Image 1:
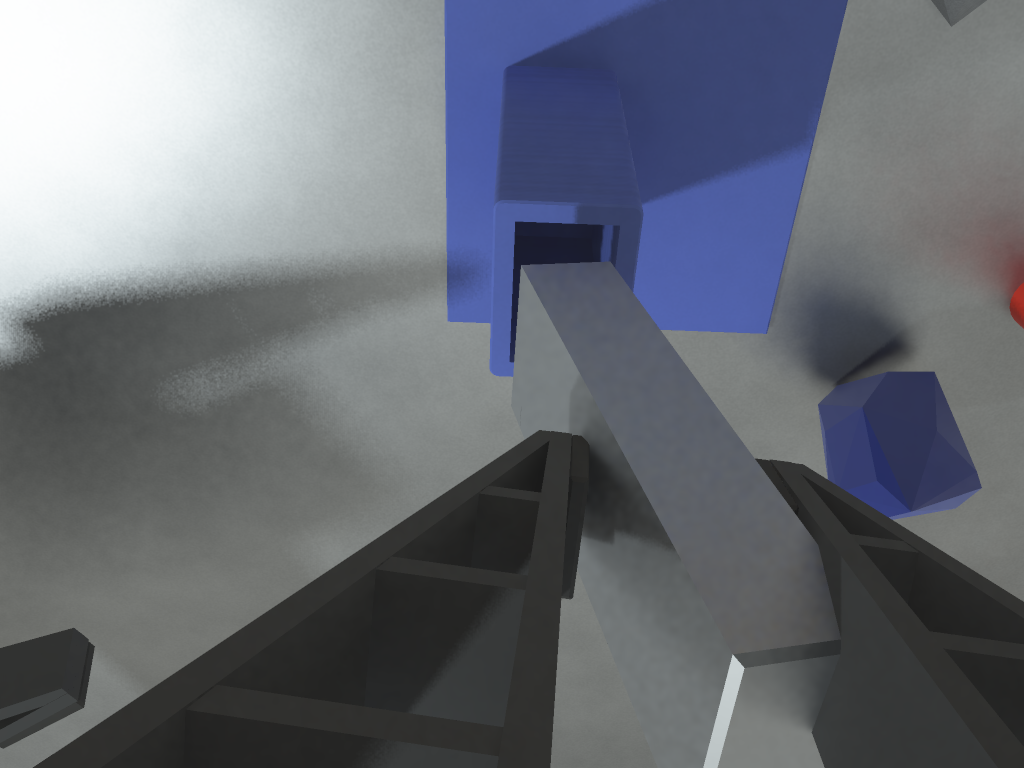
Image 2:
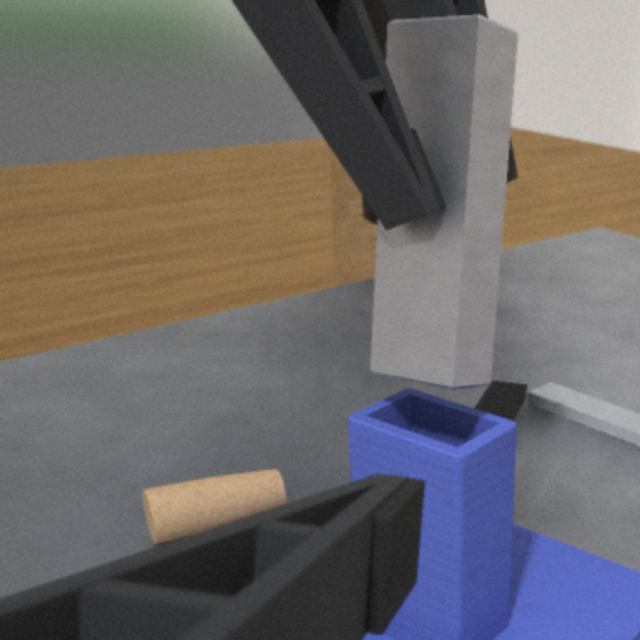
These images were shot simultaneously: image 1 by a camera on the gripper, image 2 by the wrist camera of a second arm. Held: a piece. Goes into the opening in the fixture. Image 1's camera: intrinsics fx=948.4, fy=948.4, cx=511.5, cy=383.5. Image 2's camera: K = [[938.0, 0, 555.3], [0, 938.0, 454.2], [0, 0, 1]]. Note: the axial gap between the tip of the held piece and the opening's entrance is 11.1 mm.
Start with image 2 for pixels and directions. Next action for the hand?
Tilt the piece's back end 4° left and 14° toward the camera, pivoting on its tip. Twist it 2° counterclockwise, as seen from its back end. Then guide it straight in.
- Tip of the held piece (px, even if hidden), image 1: x=557, y=333
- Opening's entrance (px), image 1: x=561, y=297
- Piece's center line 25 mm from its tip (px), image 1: x=602, y=416
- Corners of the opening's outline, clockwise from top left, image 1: x=515, y=221, x=620, y=225, x=603, y=365, x=509, y=362
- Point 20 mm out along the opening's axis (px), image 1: x=564, y=365
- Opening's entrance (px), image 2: x=432, y=419
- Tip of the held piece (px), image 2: x=430, y=380
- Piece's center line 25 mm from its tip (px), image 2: x=436, y=278
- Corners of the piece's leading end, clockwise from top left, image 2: x=375, y=374, x=410, y=371, x=485, y=386, x=452, y=389
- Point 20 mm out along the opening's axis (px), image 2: x=432, y=345
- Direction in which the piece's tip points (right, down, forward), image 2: [-0.09, 0.97, 0.21]
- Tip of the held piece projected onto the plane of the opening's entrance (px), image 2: x=430, y=420
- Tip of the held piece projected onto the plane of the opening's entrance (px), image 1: x=556, y=297
